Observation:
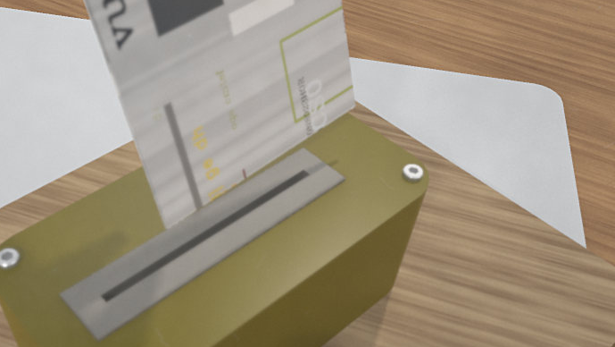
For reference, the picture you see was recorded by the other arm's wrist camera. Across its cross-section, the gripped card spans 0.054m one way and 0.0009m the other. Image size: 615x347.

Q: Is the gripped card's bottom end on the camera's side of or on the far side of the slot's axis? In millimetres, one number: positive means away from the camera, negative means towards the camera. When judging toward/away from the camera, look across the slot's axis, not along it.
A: 12

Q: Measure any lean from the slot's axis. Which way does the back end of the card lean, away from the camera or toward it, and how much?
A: Away from the camera, 12 degrees.

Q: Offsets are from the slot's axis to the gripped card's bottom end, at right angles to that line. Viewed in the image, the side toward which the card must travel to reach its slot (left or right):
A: Left

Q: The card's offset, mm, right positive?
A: 11 mm

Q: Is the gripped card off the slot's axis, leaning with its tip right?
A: Yes

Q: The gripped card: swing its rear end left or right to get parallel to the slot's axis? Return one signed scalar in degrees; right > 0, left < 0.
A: 15

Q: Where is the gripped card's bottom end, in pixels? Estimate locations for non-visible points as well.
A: (267, 163)

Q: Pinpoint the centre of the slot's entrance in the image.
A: (213, 230)

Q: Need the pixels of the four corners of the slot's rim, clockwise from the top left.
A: (101, 294), (302, 170), (309, 175), (107, 301)

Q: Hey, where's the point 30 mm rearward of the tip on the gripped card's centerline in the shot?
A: (236, 25)

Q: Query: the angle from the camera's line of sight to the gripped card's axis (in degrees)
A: 60°

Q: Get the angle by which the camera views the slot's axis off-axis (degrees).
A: 42°

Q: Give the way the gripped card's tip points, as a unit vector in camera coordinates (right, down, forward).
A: [0.23, 0.78, 0.58]

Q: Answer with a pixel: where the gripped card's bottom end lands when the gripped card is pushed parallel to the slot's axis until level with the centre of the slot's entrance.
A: (265, 191)

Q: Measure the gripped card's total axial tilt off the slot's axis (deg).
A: 19°

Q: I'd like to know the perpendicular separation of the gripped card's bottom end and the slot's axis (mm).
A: 16 mm
